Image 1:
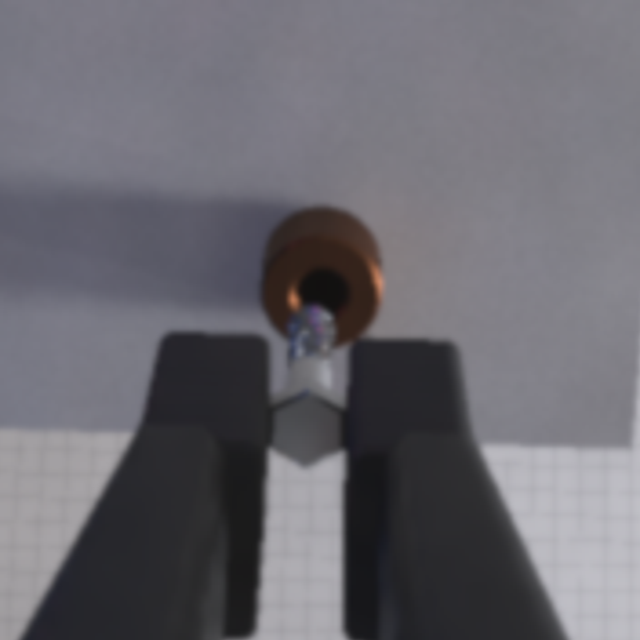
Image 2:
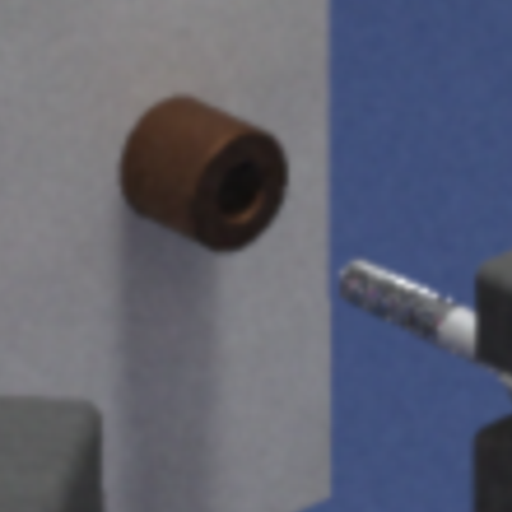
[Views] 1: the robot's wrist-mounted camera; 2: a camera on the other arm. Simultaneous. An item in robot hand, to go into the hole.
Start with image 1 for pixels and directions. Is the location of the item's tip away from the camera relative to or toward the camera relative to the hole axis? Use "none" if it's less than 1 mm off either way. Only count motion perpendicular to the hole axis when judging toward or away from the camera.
toward

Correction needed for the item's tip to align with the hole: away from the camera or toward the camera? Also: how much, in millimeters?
away, 3.6 mm

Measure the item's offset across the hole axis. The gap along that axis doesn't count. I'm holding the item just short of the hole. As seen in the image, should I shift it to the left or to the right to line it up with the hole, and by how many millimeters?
To the right, 0.9 mm

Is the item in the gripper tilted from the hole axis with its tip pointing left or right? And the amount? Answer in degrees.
0 degrees
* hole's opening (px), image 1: (321, 294)
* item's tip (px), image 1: (310, 326)
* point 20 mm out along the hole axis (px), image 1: (319, 364)
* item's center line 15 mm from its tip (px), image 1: (308, 385)
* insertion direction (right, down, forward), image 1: [0.02, -0.33, 0.94]
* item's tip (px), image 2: (353, 280)
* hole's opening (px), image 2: (241, 192)
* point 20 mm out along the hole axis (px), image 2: (387, 261)
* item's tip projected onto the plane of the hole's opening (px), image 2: (212, 211)
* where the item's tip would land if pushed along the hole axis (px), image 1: (313, 261)
